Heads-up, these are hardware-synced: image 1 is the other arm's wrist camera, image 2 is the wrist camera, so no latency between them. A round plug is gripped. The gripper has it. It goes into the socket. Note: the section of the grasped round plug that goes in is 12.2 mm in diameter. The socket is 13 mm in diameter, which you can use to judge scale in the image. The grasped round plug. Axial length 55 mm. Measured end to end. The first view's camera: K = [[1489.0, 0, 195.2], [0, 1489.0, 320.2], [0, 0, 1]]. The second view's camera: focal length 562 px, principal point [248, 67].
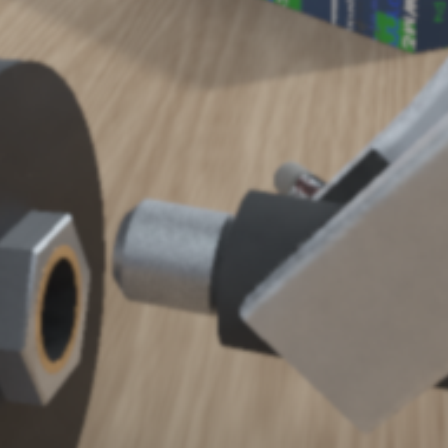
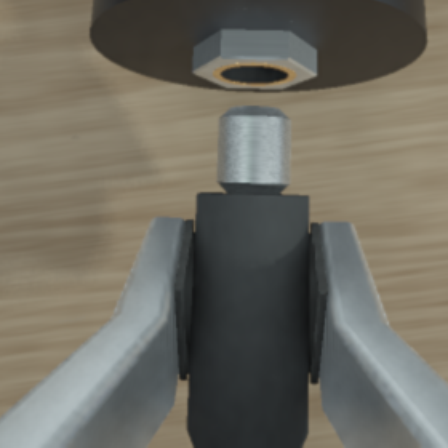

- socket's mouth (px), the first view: [59, 309]
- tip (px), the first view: [123, 247]
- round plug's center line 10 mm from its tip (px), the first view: [205, 262]
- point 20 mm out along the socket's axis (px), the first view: [218, 326]
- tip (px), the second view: [255, 109]
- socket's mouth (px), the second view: [254, 75]
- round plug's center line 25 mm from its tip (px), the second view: [251, 264]
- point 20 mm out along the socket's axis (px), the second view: [252, 183]
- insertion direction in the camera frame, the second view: [0.03, -0.96, 0.29]
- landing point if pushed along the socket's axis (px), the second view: [256, 61]
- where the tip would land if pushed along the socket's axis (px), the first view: [55, 241]

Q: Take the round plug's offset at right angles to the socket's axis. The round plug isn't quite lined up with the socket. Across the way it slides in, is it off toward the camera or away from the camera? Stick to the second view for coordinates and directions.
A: toward

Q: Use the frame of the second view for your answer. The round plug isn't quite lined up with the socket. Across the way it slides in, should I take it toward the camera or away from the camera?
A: away

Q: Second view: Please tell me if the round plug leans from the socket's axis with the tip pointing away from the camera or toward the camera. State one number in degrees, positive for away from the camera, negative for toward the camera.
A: -5

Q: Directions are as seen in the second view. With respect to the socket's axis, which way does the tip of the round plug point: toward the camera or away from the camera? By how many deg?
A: toward, 5°

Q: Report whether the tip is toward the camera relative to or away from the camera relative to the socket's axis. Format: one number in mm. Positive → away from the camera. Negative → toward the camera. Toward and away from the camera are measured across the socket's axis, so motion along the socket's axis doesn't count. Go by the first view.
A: -3.5

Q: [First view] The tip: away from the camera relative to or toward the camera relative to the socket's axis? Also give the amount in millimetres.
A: toward, 3.5 mm
